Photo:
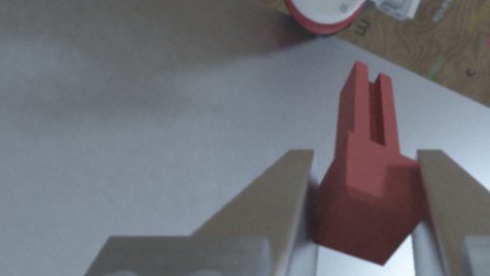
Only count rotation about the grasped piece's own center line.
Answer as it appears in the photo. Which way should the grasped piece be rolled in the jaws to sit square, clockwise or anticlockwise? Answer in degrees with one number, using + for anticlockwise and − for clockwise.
27
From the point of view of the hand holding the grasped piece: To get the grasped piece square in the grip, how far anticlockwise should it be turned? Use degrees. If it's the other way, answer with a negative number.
27
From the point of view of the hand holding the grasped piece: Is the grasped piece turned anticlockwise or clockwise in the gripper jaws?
Clockwise
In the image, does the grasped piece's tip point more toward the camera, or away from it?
Away
